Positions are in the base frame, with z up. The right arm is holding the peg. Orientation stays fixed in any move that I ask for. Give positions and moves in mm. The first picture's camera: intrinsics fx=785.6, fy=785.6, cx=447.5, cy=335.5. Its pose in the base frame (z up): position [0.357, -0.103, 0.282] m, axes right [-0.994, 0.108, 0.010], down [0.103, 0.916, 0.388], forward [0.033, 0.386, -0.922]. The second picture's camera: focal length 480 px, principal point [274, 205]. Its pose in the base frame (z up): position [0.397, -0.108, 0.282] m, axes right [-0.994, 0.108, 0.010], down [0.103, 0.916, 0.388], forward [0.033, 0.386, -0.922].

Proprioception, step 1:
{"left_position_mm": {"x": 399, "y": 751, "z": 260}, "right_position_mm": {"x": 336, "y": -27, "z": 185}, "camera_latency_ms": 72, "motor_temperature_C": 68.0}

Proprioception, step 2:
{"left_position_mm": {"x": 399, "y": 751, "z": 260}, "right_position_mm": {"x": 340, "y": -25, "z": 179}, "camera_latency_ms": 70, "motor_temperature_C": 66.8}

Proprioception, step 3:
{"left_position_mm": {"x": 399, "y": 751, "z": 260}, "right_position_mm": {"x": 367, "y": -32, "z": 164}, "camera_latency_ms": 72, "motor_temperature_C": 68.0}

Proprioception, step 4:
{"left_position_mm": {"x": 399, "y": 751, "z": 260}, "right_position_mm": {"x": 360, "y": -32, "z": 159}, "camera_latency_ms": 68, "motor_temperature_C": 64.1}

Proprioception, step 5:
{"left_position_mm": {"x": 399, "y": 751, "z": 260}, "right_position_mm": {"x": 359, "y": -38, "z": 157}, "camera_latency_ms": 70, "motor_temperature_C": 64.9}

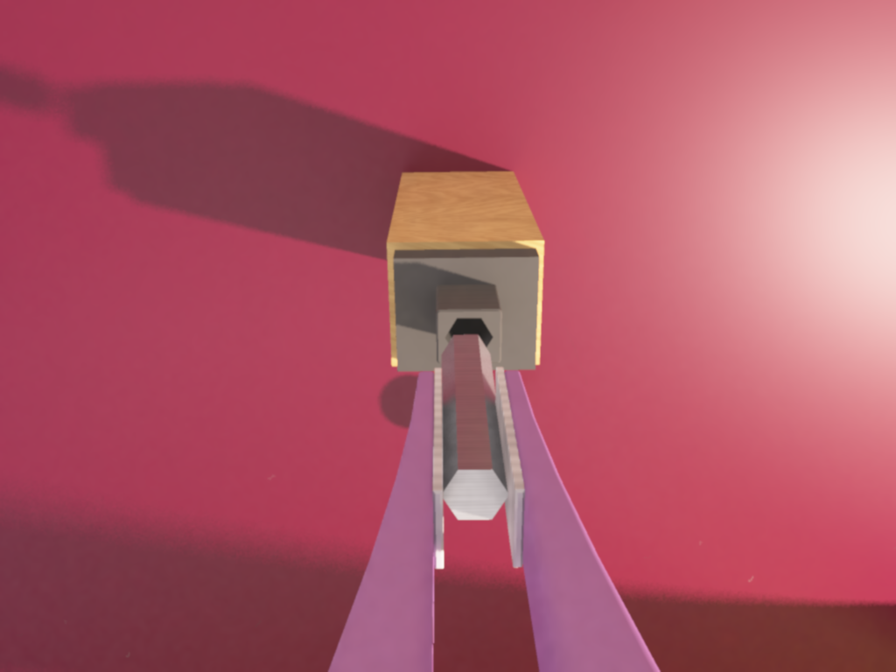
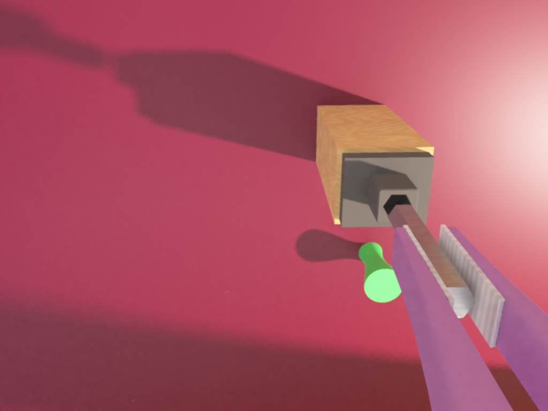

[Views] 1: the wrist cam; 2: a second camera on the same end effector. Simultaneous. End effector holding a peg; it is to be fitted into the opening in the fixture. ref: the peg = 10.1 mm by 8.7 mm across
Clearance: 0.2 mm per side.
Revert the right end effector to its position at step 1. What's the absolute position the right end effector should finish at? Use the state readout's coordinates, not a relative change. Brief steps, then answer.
Now at {"x": 359, "y": -38, "z": 157}
Move by {"x": -23, "y": 11, "z": 28}
x: 359 - 23 = 336
y: -38 + 11 = -27
z: 157 + 28 = 185
So: {"x": 336, "y": -27, "z": 185}
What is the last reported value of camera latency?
70 ms
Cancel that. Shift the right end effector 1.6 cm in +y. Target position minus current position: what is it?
{"x": 0, "y": 16, "z": 0}
